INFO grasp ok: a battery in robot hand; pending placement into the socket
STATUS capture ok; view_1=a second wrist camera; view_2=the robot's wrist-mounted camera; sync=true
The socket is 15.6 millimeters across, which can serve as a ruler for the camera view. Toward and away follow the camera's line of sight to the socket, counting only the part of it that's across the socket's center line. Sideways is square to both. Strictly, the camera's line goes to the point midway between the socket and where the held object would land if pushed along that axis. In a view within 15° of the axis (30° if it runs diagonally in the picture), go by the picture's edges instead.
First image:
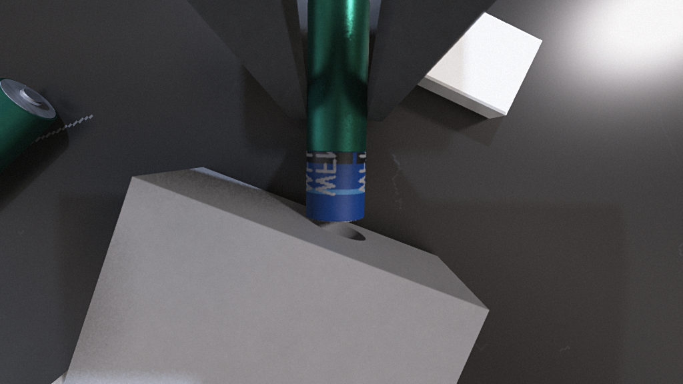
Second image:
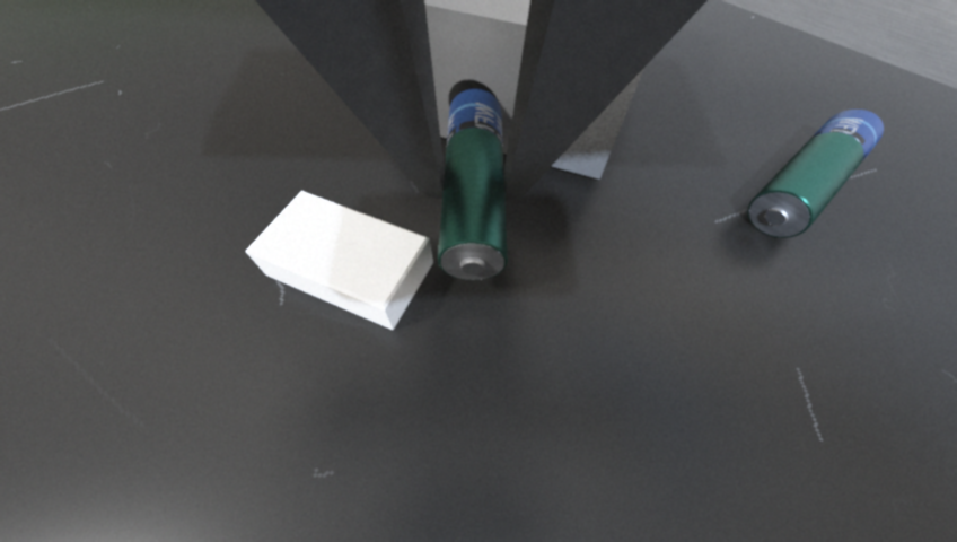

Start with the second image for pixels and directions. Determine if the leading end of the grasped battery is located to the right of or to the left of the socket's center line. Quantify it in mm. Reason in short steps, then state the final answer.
Tip at [475, 112], socket at [474, 106]
Gap along the axis ≈ 2.4 mm
Pushed straight in, it lands at [478, 108]
Its miss has a component of 4.2 px to the right
Scale that way ≈ 3.69 px/mm
Offset = 4.2 / 3.69 = 1.1 mm
So: 1.1 mm right
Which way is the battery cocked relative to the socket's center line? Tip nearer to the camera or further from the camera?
further
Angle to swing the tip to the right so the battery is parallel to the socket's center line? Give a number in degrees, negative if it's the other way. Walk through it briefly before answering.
Tip at [475, 112]
50 mm back along its center line: [472, 263]
If it were straight, that would be at [390, 252]
The difference has a component of 72.7 px to the right
At about 4.85 px/mm, that's 72.7 / 4.85 = 15.0 mm
Its rear end leans asin(15.0 / 50) = 17° that way, so its tip points to the left
So: 17
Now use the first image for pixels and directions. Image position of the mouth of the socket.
[336, 227]
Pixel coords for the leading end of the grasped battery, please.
[335, 216]
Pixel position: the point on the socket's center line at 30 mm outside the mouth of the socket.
[381, 112]
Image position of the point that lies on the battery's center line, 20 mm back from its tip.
[336, 134]
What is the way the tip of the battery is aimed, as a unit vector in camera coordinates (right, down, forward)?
[-0.02, 0.99, 0.13]
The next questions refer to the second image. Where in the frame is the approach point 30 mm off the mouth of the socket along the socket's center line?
[429, 178]
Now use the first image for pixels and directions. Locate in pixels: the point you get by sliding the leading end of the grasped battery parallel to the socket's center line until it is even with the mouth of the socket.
[331, 225]
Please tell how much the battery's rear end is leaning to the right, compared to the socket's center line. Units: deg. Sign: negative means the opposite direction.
-20
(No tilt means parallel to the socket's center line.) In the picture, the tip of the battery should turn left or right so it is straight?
left
